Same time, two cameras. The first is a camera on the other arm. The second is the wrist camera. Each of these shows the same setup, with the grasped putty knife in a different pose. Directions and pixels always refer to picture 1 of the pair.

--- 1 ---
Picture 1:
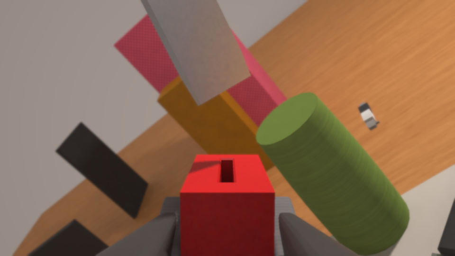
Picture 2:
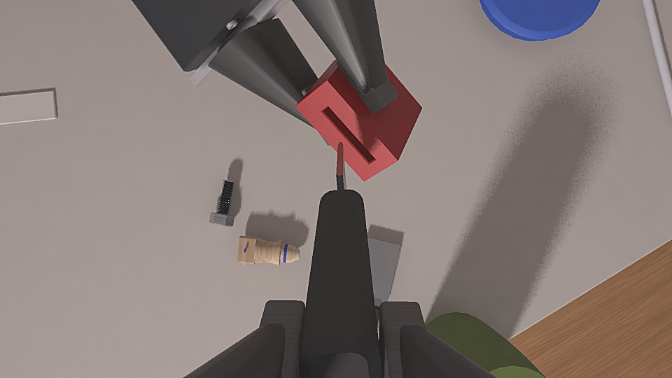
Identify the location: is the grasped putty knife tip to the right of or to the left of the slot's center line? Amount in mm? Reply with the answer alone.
0 mm
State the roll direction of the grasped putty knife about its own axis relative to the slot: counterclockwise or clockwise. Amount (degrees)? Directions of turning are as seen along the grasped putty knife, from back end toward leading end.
clockwise, 36.5°
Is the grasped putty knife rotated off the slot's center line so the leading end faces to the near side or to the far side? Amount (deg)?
far side, 2.4°
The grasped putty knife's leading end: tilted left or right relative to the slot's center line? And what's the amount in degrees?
right, 26.7°
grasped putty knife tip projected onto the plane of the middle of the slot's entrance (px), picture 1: [227, 163]
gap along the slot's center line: 21 mm

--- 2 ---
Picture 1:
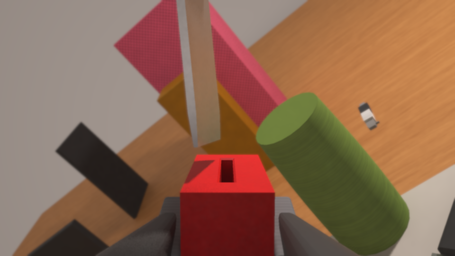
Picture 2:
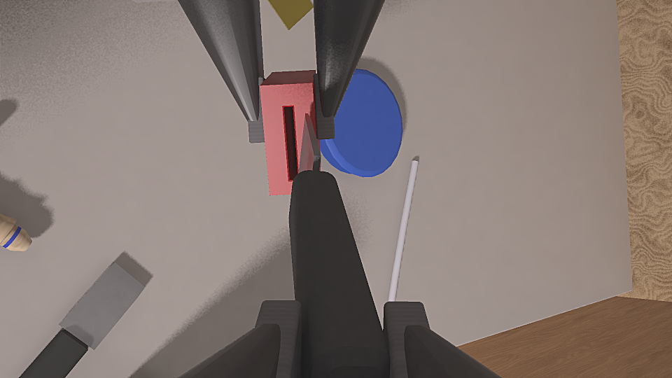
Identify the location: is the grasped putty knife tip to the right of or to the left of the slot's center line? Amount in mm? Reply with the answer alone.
left, 5 mm
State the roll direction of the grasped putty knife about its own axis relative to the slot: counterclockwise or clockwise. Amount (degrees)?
clockwise, 10.0°
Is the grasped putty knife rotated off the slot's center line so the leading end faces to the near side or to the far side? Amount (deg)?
near side, 5.1°
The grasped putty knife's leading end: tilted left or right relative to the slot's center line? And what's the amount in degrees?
right, 5.5°
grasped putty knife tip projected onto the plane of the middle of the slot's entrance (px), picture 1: [209, 168]
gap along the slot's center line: 7 mm
